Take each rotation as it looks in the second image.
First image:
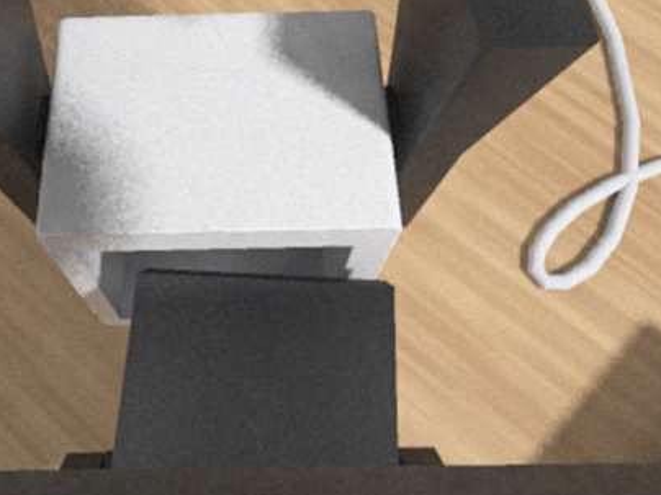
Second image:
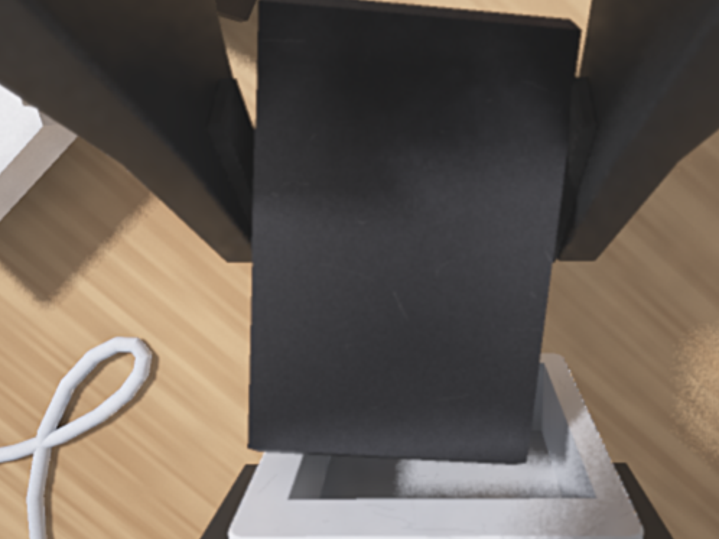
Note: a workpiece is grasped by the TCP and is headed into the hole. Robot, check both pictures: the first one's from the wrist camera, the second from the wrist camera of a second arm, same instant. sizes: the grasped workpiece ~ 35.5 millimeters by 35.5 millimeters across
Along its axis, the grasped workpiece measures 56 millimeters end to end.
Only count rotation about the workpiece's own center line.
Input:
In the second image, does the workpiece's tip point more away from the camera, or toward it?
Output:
Away
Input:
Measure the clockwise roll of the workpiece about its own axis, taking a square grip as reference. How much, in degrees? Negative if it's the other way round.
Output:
-2
